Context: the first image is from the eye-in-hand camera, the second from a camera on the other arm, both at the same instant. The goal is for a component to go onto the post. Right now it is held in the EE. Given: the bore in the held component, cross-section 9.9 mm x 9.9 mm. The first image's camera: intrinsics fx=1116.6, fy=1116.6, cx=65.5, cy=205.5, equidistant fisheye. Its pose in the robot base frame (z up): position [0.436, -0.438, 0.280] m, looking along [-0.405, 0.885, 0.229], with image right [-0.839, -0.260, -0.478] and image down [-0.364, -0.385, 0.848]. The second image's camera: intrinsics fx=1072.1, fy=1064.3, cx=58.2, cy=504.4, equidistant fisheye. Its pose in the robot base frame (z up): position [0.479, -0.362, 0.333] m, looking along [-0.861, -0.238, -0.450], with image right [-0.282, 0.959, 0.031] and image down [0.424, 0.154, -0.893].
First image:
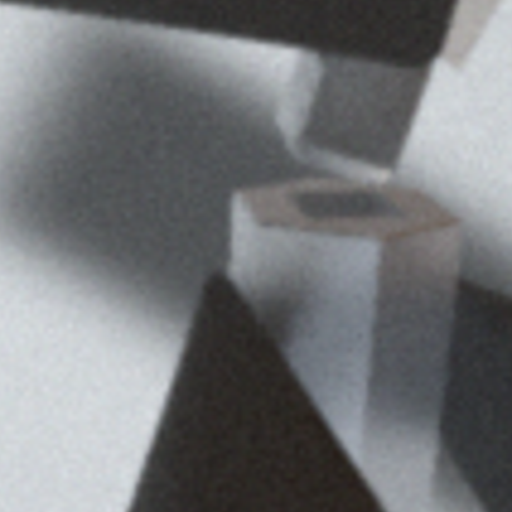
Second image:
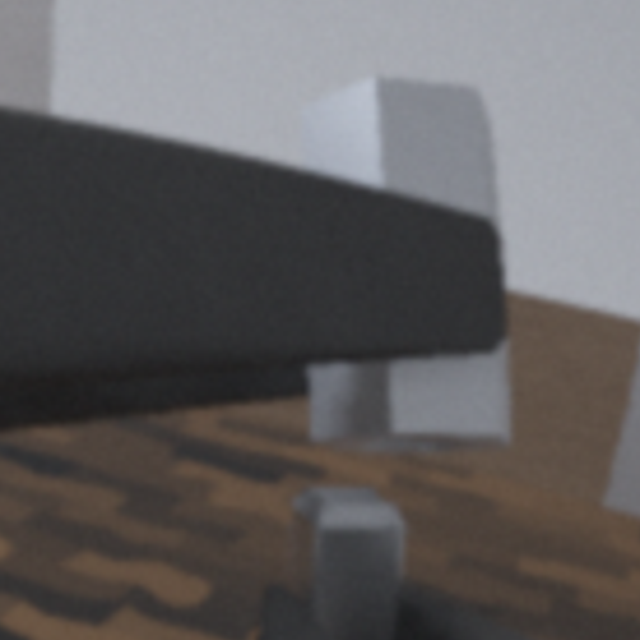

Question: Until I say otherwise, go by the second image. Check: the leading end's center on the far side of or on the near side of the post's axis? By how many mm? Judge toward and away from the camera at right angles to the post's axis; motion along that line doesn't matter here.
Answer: Far side, 8.2 mm
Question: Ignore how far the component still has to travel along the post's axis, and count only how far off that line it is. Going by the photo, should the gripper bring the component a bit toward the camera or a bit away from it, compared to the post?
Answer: A bit toward the camera, 8.2 mm.
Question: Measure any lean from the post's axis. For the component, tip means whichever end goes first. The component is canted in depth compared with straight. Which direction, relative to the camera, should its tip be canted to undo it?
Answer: Away from the camera
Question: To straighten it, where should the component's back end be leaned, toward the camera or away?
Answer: It should be leaned toward the camera.
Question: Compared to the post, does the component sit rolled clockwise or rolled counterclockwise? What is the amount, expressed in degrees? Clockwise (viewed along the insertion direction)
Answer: Clockwise, 2.9°
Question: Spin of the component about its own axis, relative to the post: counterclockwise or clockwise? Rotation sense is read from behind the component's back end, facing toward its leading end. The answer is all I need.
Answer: Clockwise
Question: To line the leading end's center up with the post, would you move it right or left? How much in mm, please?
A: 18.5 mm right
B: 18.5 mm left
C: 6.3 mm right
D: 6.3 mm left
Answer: D
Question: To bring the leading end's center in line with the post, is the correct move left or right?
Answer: Left
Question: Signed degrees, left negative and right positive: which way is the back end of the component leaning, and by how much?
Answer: -4.8°
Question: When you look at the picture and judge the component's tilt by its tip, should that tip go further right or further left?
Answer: The tip should go further left.
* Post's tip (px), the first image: (326, 165)
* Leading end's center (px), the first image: (345, 204)
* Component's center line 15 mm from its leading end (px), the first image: (334, 351)
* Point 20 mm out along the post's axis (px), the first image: (246, 373)
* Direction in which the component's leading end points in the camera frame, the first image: [0.00, -0.97, -0.25]
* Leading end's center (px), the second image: (413, 445)
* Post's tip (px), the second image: (349, 496)
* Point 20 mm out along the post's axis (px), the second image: (361, 296)
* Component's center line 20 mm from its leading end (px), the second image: (408, 263)
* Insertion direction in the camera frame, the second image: [0.00, 0.96, 0.28]
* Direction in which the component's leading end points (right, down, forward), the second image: [-0.01, 1.00, -0.04]
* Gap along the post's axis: 4.0 mm
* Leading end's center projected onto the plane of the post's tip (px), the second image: (410, 481)
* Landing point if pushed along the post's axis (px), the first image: (359, 165)
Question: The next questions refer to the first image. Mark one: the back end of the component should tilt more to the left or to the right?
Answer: left
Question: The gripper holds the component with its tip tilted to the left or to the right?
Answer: The tip is tilted to the left.
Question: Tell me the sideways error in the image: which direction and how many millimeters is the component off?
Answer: Right, 2.8 mm
